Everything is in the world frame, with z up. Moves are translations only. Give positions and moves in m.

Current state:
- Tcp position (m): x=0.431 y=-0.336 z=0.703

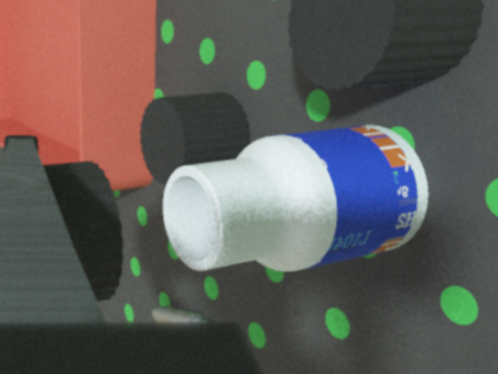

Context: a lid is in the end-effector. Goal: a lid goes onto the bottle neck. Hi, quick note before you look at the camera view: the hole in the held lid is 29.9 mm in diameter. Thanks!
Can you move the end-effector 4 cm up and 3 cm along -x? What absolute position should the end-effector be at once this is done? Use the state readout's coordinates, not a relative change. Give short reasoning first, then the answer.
Now at x=0.431 y=-0.336 z=0.703
Move by x=-0.030 y=0.000 z=0.040
x: 0.431 - 0.030 = 0.401
y: -0.336 + 0.000 = -0.336
z: 0.703 + 0.040 = 0.743
Answer: x=0.401 y=-0.336 z=0.743
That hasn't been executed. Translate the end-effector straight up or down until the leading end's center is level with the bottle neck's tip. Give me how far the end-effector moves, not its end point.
x=0.000 y=0.000 z=-0.028
